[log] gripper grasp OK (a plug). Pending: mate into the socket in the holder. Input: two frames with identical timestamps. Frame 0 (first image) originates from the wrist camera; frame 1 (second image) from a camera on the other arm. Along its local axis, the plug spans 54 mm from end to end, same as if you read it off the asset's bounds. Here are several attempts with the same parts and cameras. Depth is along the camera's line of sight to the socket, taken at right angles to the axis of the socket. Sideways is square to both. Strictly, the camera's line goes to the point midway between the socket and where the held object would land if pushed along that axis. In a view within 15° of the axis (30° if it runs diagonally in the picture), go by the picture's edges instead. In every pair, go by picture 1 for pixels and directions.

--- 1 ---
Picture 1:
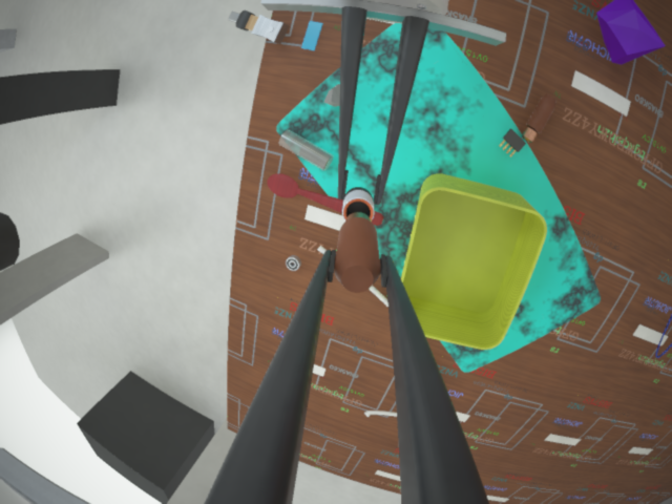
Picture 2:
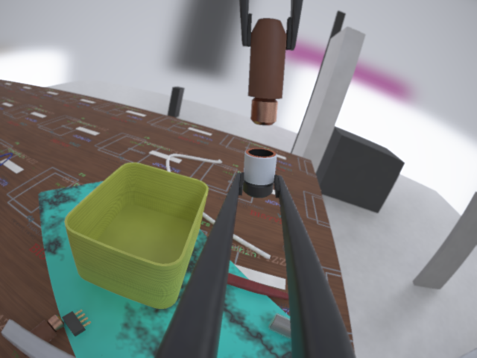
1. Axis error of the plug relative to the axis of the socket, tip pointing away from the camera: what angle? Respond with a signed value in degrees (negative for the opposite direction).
0
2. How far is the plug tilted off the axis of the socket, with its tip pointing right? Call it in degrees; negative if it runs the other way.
0
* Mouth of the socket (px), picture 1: x=358, y=212
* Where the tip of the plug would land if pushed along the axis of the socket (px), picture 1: x=358, y=212
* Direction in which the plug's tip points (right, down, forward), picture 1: [0.07, -0.44, 0.89]

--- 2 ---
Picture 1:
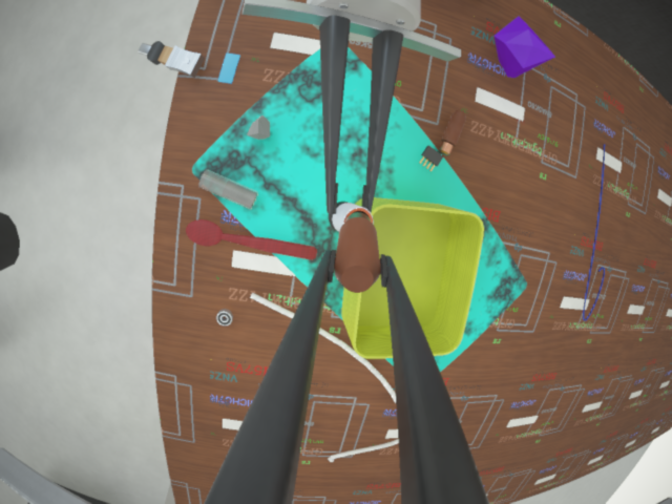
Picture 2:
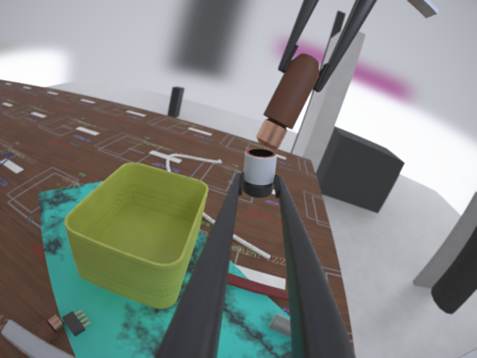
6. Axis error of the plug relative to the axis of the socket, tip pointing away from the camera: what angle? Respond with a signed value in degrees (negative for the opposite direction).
18
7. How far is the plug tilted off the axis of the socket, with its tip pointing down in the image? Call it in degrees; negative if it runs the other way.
-19
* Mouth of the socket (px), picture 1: x=358, y=223
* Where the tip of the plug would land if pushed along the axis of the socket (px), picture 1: x=354, y=221
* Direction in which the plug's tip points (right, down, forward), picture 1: [0.07, -0.44, 0.89]

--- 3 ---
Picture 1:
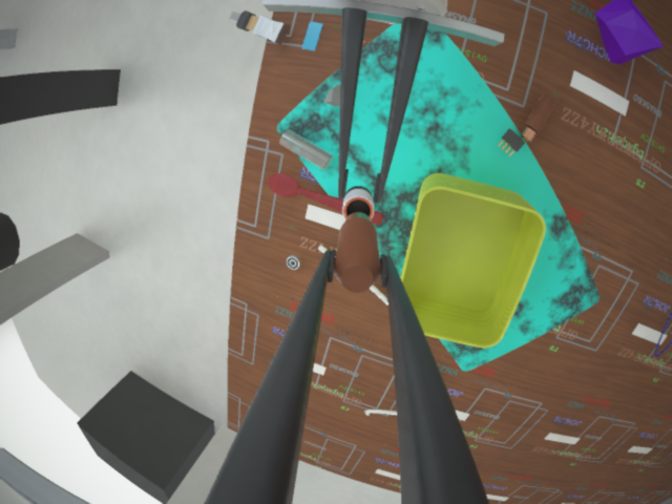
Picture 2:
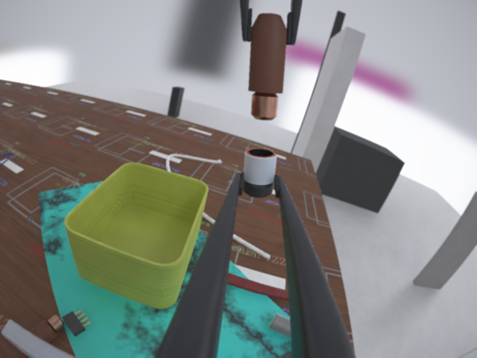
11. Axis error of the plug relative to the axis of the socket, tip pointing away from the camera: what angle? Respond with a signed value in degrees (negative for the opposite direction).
0
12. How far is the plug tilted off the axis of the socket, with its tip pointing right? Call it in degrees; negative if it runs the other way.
0
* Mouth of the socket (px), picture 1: x=358, y=211
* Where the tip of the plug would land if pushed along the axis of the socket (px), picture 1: x=358, y=211
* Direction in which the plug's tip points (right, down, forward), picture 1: [0.07, -0.44, 0.89]

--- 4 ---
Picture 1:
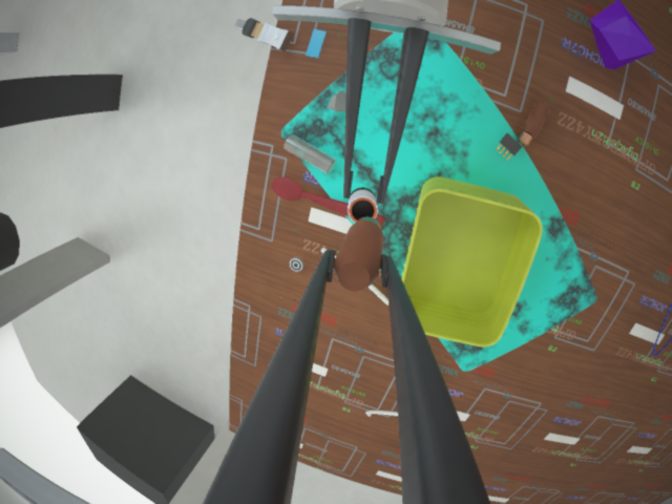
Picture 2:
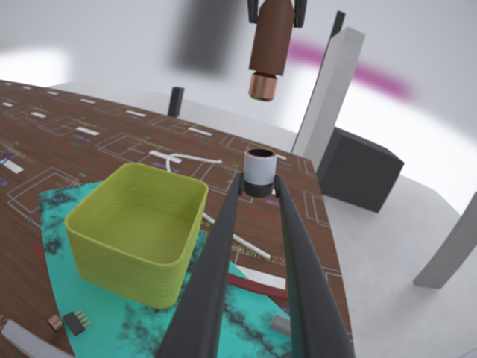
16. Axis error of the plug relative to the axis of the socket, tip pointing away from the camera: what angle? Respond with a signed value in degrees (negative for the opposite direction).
3
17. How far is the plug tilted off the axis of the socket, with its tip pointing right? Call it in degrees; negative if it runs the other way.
7
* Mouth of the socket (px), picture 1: x=362, y=210
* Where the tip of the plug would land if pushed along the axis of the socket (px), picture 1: x=366, y=210
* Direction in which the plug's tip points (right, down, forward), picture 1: [0.18, -0.38, 0.91]

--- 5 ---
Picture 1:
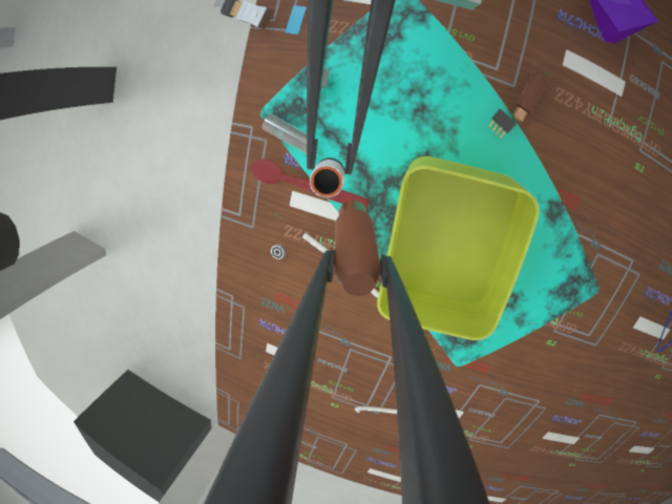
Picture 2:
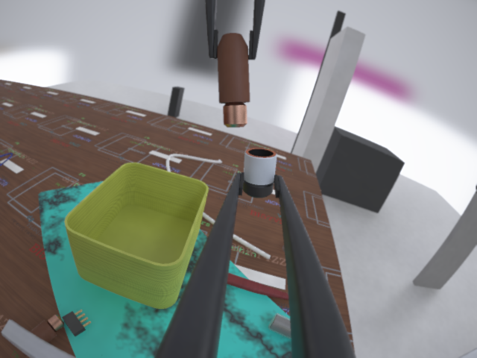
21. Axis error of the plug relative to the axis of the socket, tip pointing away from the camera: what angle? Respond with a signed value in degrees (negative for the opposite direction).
-9
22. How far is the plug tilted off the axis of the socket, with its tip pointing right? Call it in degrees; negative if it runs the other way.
-6
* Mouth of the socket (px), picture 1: x=326, y=181
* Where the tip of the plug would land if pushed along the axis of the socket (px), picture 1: x=352, y=203
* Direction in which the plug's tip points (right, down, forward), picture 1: [-0.01, -0.60, 0.80]
